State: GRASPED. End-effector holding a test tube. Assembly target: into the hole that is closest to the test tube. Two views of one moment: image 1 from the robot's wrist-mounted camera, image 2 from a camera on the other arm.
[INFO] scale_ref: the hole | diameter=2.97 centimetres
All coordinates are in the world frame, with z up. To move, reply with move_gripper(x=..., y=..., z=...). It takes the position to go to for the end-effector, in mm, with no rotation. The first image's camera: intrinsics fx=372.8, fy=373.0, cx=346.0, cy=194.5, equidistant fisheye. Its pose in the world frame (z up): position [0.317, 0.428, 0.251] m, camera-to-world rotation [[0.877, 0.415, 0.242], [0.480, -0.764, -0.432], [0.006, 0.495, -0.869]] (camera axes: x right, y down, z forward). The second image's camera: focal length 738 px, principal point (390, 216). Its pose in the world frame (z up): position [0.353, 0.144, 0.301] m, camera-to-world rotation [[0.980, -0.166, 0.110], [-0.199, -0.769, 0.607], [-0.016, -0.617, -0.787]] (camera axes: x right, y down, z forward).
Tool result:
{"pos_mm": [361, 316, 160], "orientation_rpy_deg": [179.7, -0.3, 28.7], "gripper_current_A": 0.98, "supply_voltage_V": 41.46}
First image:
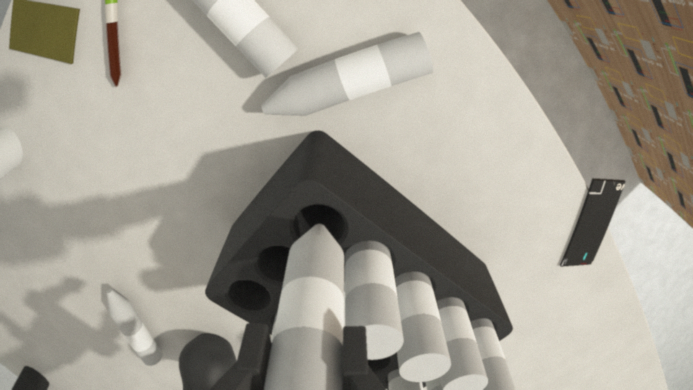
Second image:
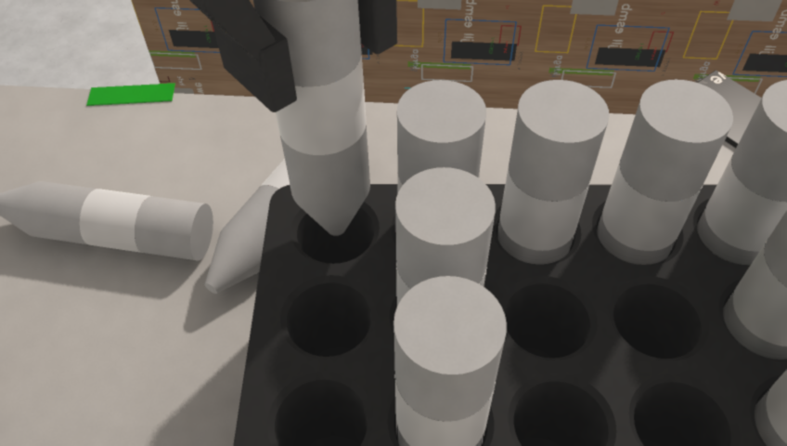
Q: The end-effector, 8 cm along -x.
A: move_gripper(x=281, y=316, z=160)
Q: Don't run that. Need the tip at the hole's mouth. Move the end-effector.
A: move_gripper(x=361, y=316, z=160)
